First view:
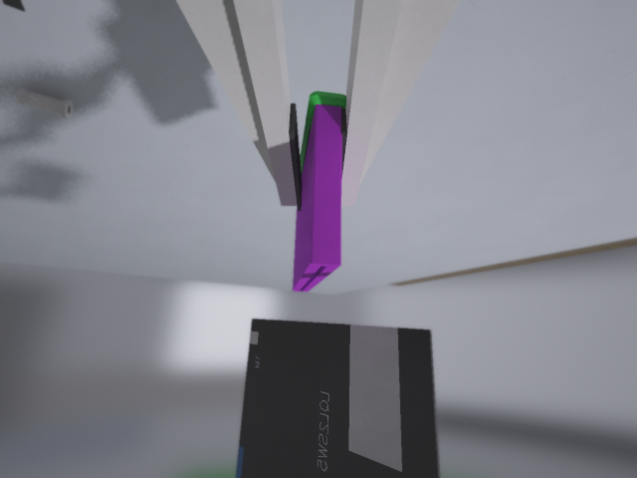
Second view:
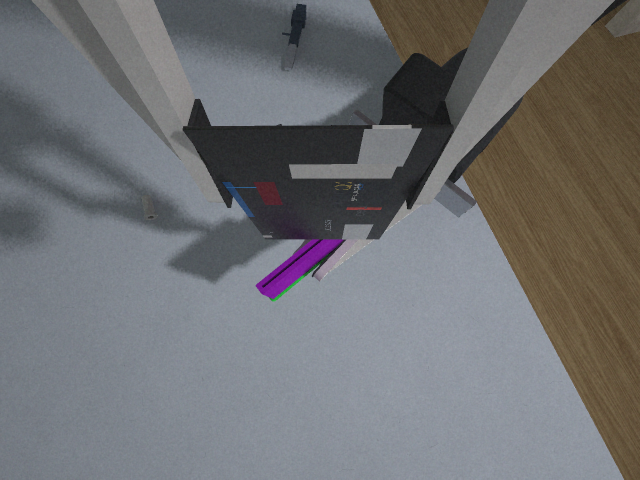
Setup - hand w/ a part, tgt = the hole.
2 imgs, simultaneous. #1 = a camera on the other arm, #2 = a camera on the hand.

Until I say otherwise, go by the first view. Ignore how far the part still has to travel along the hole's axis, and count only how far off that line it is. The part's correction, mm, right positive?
-3.2 mm
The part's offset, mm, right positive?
3.2 mm
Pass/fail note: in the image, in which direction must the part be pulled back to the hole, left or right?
Left
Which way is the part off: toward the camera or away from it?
Toward the camera, 8.8 mm.
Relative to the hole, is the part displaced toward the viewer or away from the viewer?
Toward the viewer
